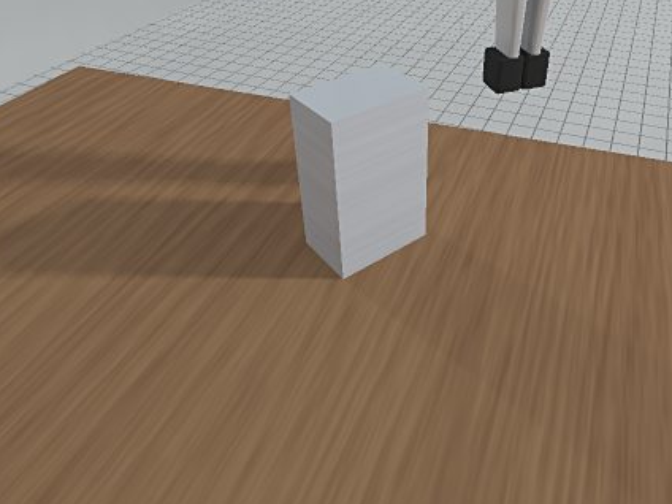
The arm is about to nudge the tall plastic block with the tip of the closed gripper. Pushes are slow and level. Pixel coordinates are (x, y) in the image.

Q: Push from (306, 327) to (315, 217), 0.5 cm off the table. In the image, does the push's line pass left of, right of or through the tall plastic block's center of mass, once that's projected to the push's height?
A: Left of it

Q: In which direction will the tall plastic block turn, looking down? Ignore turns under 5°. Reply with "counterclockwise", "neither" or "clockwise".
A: clockwise
